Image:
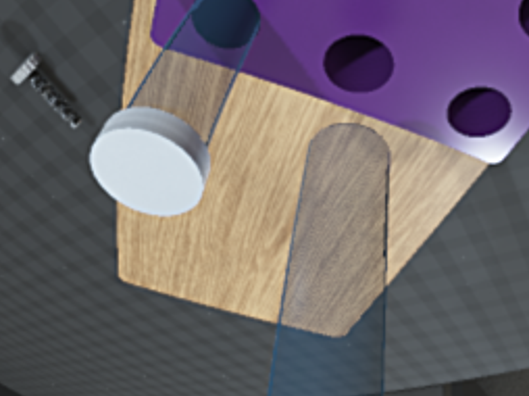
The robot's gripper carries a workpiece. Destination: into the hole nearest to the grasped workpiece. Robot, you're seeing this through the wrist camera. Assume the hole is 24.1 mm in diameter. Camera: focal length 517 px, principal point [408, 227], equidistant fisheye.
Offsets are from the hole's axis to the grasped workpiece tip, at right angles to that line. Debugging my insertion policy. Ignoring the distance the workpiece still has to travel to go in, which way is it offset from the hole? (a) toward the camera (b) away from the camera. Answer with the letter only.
b
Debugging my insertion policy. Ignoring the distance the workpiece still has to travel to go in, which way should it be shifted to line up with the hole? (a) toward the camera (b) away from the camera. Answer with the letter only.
a
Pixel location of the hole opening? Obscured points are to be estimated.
[358, 64]
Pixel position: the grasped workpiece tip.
[349, 152]
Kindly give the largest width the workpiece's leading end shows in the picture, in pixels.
74
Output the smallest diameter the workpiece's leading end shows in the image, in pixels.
54
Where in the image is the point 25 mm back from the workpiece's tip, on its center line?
[341, 220]
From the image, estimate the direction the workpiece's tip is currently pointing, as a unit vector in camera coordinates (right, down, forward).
[0.00, -0.78, 0.63]
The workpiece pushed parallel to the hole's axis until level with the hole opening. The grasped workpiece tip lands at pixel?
[359, 71]
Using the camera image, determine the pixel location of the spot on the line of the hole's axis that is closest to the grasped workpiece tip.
[348, 144]
